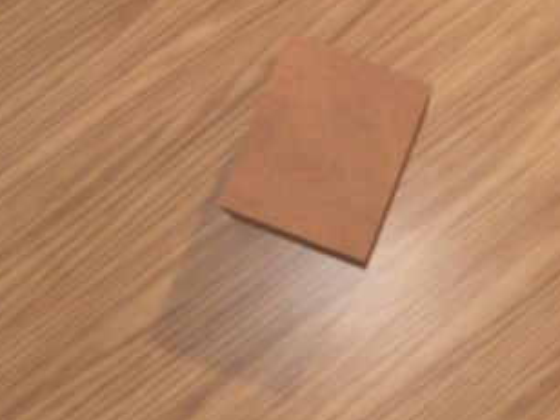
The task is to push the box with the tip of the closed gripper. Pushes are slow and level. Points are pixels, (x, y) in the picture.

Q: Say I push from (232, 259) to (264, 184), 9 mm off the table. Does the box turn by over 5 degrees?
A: Yes.
